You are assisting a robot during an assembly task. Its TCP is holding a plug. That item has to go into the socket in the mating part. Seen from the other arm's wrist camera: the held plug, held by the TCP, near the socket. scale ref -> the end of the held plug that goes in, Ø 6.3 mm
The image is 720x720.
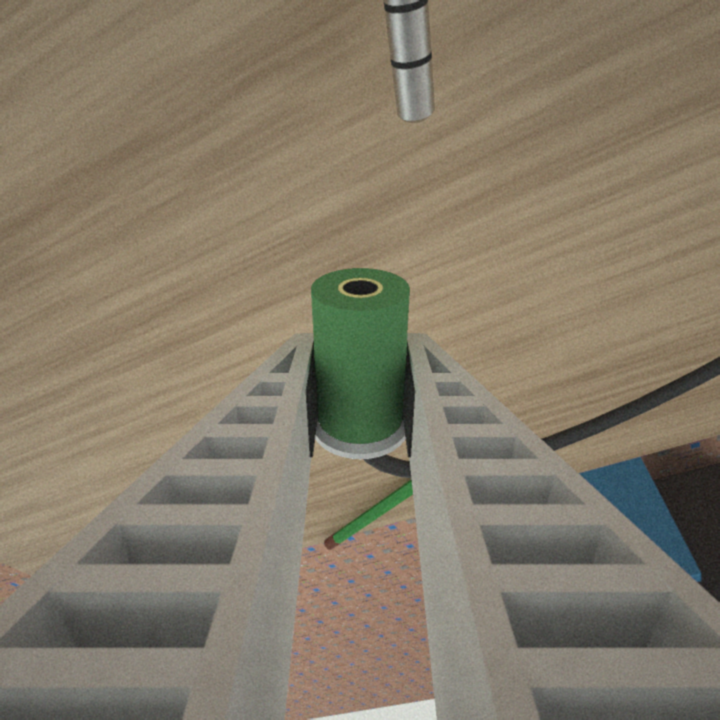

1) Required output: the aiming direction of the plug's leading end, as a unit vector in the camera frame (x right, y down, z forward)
[0.17, 0.61, 0.77]

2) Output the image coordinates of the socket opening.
(360, 287)

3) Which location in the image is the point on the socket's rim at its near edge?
(359, 295)

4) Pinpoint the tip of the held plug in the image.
(416, 116)

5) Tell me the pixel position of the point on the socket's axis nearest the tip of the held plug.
(360, 122)

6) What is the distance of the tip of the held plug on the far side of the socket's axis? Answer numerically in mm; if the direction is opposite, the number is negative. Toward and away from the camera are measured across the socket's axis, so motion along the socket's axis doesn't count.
6.9

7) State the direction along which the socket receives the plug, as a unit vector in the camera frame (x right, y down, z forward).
[0.00, 0.84, 0.55]

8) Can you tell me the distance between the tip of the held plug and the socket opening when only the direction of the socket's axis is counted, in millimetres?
28.7

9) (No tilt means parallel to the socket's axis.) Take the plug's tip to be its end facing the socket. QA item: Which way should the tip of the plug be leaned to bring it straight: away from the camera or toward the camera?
The tip should be leaned 19° toward the camera.

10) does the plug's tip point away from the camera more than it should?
yes

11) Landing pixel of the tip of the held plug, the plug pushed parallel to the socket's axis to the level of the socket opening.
(407, 273)
